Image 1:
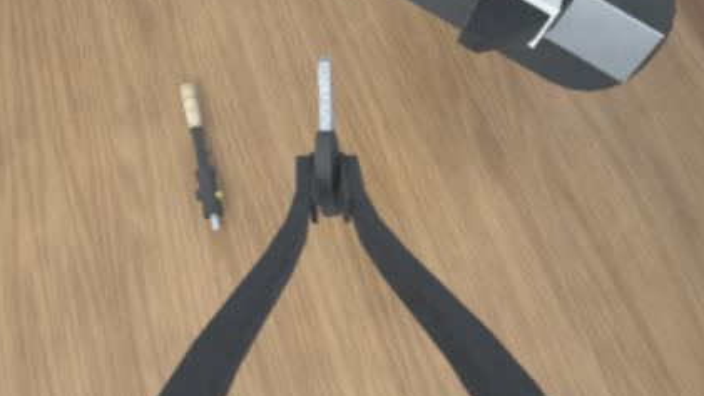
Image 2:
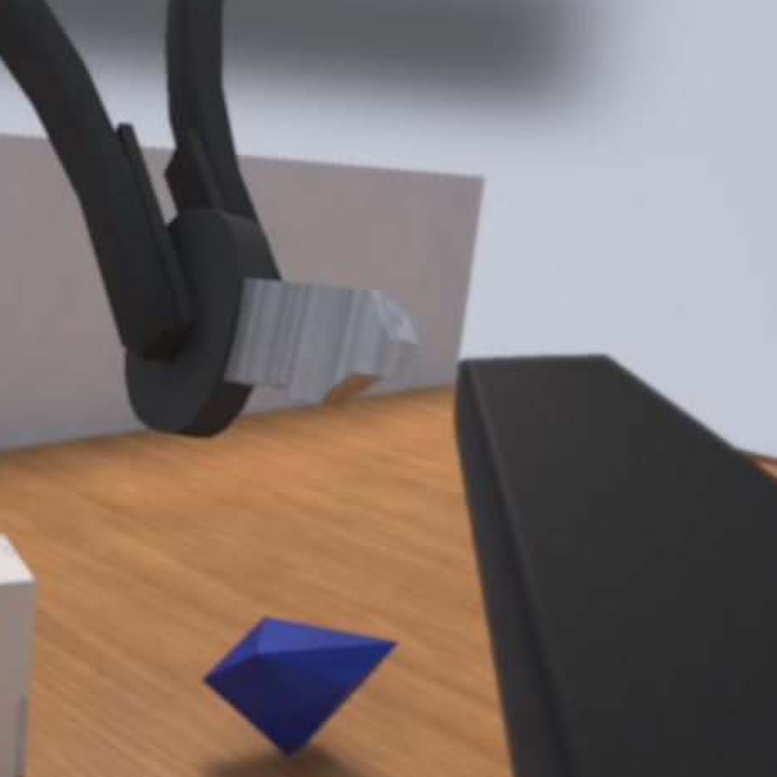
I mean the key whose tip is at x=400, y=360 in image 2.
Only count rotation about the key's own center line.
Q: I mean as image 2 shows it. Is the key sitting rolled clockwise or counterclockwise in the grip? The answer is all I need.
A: Clockwise
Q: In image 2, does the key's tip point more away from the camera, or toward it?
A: Toward
